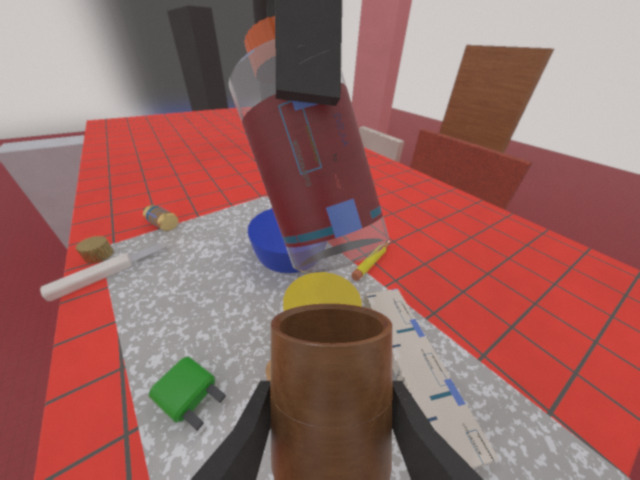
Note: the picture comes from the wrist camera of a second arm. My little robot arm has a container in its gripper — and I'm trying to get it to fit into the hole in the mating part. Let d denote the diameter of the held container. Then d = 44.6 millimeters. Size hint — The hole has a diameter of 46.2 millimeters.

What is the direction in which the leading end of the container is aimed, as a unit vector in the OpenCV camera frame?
[0.31, 0.94, 0.17]
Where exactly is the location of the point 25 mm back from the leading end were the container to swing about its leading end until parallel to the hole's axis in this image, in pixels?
[341, 198]
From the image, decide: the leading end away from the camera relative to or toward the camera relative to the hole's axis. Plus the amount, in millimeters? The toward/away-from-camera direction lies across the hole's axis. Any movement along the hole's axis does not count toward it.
1.3 mm away
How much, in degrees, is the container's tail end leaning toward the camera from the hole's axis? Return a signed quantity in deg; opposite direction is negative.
10
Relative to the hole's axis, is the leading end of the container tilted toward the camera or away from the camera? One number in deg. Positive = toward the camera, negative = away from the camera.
-10
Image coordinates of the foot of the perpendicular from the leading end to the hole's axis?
[331, 254]
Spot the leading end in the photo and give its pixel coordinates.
[341, 253]
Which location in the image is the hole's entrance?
[331, 319]
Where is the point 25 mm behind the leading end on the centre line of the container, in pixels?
[324, 201]
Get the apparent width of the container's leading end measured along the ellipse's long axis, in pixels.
90
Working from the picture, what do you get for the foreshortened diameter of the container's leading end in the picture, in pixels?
23
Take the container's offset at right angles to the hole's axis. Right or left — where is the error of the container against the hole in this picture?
Right
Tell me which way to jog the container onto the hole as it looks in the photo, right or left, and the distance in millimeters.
Left, 4.6 millimeters
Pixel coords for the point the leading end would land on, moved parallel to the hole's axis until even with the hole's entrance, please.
[341, 318]
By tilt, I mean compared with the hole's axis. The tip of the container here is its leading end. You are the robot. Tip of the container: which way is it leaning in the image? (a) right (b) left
a
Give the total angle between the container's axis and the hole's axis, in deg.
20
